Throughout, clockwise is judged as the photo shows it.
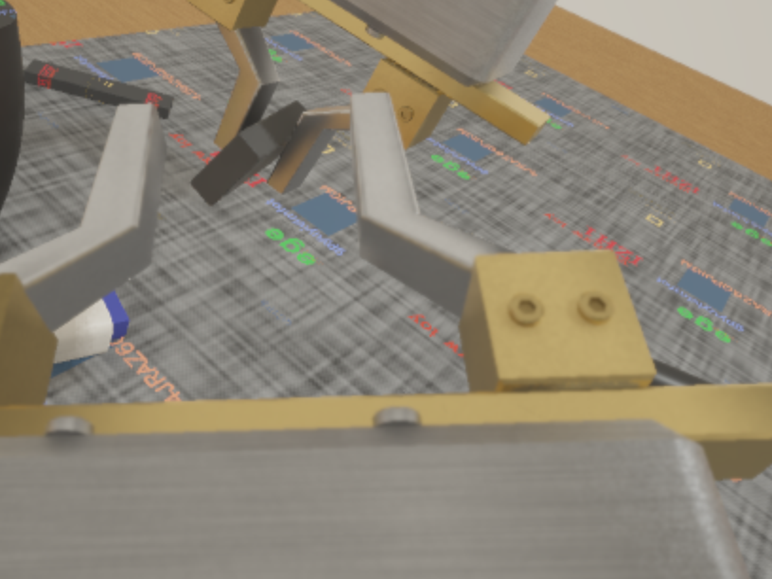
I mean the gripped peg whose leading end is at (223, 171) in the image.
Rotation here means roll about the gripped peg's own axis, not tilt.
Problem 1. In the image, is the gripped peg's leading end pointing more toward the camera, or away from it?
toward
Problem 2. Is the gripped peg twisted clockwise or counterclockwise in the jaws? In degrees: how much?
clockwise, 18°
